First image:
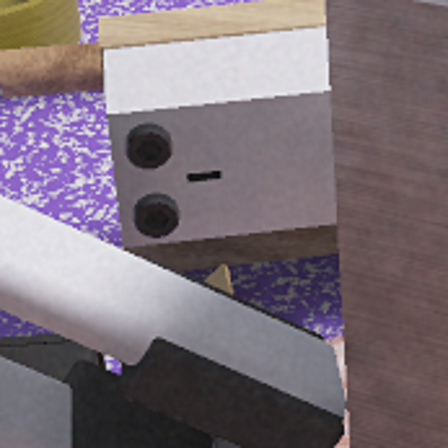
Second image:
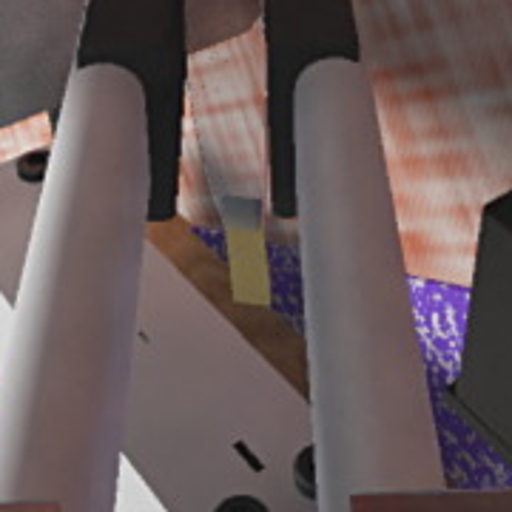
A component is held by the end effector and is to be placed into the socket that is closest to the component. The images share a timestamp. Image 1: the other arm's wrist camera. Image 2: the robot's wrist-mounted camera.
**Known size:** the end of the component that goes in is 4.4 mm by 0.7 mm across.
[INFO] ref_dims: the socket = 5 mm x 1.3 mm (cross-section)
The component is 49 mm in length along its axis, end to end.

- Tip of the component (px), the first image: (213, 274)
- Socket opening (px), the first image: (204, 176)
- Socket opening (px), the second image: (248, 456)
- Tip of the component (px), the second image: (253, 301)
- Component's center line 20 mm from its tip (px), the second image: (237, 157)
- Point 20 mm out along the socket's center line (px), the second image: (244, 330)
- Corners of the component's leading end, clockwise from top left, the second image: (235, 296), (272, 302), (270, 306), (233, 301)
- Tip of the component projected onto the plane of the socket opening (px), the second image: (257, 455)
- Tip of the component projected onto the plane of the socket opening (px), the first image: (201, 182)

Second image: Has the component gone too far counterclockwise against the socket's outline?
Yes

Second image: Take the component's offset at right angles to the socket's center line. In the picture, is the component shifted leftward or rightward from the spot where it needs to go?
It's shifted rightward.

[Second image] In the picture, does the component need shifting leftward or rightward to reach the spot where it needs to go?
It needs shifting leftward.

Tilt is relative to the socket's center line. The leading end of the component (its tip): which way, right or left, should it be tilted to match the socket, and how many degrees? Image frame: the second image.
Left, 3.6°

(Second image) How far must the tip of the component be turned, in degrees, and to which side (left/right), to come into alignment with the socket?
3.6 degrees, left

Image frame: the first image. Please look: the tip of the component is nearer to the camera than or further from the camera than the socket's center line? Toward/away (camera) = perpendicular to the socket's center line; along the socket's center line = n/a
Further

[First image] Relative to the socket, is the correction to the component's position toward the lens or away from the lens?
Toward the lens

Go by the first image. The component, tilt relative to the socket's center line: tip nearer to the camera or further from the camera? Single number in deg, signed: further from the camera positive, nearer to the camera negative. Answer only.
3.1

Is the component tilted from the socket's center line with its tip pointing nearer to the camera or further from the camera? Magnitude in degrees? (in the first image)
Further, 3.1 degrees
